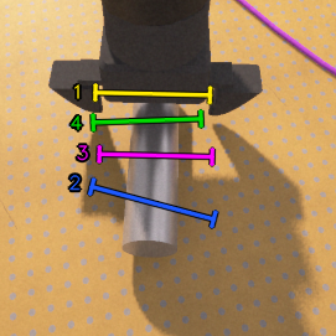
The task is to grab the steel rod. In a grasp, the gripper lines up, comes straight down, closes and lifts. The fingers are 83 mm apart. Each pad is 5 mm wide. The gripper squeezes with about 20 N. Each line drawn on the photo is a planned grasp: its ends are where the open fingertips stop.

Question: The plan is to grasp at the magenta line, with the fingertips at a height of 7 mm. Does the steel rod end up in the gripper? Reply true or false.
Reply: true
